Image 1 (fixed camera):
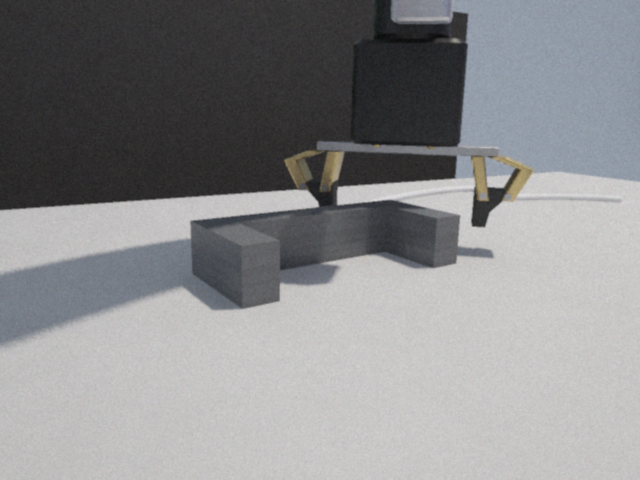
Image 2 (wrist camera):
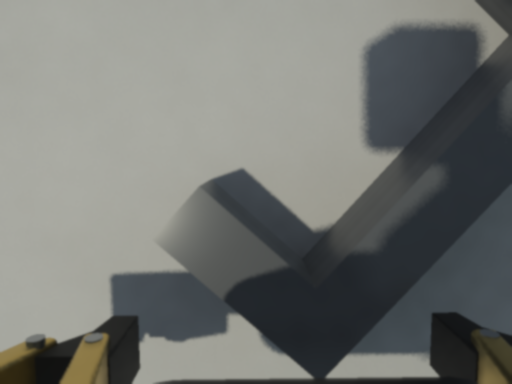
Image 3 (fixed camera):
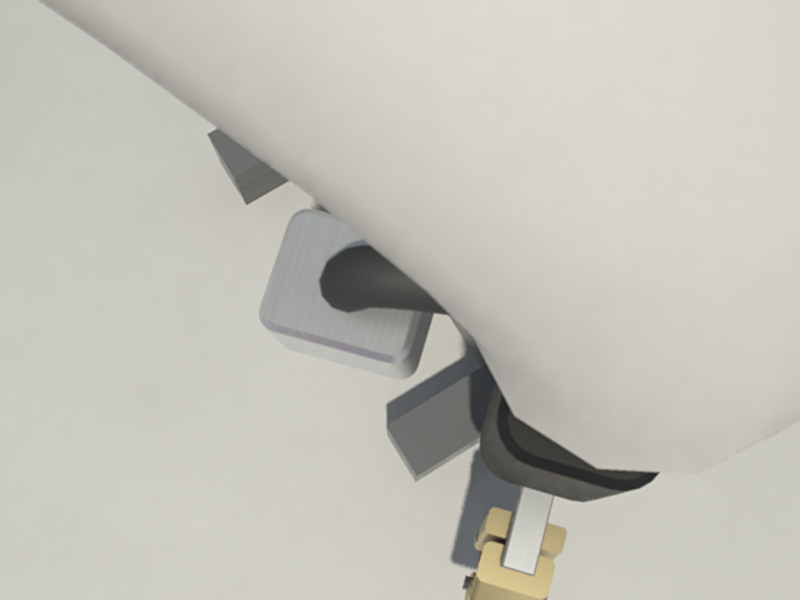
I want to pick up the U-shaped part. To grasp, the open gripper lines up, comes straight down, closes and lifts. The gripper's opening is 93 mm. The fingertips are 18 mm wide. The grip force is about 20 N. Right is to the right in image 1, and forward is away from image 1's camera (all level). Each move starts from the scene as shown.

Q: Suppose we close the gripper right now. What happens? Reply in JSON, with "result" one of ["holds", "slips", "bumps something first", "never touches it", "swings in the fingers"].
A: {"result": "slips"}

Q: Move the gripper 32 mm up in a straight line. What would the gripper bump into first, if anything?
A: Nothing

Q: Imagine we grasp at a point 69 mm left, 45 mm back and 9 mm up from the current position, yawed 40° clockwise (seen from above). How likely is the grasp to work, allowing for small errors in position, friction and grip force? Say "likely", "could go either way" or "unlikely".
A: likely

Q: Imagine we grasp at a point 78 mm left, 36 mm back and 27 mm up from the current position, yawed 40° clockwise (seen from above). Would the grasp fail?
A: Yes.

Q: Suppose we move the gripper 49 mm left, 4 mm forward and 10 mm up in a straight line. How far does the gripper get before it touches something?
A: About 34 mm

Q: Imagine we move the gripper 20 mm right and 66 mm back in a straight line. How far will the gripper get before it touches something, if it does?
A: About 19 mm

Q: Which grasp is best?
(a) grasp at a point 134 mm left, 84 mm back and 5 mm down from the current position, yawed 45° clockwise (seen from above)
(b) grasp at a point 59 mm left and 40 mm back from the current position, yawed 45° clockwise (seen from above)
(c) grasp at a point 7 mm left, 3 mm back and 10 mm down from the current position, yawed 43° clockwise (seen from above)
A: (b)

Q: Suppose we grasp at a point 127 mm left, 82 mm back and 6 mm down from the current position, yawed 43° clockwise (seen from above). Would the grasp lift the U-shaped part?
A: No

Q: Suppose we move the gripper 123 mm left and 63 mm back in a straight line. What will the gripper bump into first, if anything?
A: The U-shaped part
